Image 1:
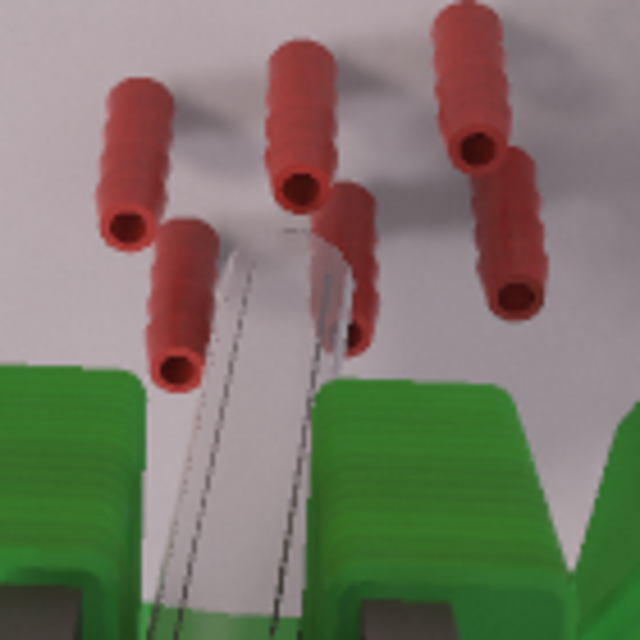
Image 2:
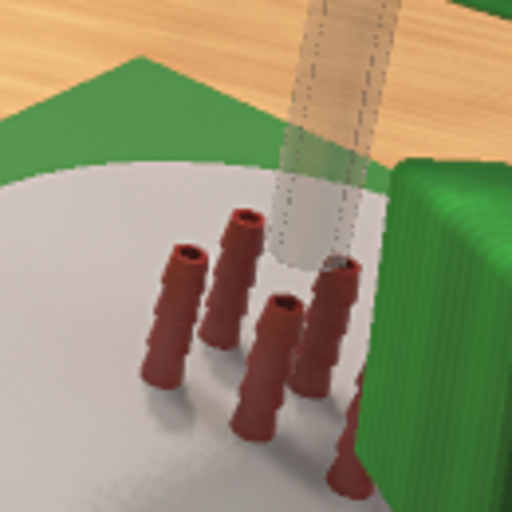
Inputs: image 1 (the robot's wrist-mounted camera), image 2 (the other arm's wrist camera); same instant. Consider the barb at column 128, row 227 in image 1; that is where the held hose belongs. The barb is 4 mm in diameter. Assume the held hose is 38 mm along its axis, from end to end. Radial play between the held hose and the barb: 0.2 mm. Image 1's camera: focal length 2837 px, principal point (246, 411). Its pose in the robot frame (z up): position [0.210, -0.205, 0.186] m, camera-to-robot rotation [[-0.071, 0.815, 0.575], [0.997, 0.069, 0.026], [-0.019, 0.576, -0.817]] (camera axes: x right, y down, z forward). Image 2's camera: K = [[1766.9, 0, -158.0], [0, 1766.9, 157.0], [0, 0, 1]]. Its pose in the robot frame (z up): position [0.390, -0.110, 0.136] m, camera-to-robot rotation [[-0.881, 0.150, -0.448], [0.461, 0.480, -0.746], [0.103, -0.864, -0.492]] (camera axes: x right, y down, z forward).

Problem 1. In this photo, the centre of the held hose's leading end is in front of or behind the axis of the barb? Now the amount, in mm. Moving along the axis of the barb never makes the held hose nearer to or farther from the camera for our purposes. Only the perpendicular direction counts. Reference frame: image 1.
Behind, 2 mm

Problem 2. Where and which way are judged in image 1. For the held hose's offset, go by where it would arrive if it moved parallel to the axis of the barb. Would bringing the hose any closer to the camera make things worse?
No

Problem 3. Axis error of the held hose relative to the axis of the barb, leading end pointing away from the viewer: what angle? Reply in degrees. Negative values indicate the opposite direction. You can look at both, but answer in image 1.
0
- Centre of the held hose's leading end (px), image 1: (289, 281)
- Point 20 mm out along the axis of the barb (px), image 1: (105, 449)
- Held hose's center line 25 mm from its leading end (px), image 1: (236, 572)
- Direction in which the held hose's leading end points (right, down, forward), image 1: [0.11, -0.57, 0.82]
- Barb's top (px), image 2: (249, 217)
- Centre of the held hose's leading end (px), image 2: (305, 253)
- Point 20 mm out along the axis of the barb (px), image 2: (301, 13)
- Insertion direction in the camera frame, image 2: [-0.10, 0.86, 0.49]
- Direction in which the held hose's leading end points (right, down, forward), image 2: [-0.06, 0.90, 0.42]
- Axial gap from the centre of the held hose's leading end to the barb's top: 2 mm
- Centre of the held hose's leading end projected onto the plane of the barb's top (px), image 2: (300, 272)
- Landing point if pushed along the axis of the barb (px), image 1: (289, 262)

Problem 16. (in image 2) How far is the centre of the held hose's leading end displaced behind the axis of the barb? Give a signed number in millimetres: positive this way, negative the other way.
-7

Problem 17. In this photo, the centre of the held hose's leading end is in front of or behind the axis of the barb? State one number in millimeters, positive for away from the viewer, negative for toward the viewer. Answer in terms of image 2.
-7

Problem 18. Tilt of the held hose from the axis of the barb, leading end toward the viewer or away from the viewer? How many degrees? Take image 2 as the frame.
Toward, 4 deg
